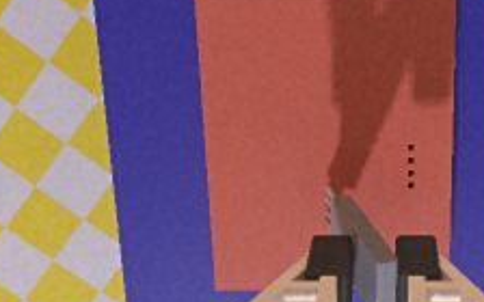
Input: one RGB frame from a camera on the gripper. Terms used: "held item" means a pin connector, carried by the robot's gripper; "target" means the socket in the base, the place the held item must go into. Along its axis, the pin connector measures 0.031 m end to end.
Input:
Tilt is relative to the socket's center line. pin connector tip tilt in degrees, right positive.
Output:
-20

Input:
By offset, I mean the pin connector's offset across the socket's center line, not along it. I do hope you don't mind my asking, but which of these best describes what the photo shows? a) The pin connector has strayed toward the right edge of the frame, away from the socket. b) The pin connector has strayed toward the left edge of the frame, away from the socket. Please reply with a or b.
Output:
b

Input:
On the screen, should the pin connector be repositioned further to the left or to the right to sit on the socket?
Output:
It should be repositioned further to the right.

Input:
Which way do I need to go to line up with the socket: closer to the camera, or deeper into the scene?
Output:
Closer to the camera.

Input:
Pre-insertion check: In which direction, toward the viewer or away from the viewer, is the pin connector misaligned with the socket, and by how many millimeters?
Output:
Away from the viewer, 7.0 mm

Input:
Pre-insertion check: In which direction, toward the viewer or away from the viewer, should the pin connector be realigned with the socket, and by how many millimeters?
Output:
Toward the viewer, 7.0 mm

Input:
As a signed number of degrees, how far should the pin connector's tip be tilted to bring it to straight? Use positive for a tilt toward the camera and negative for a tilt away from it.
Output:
-9°

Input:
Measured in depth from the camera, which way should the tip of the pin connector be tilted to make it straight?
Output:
Away from the camera
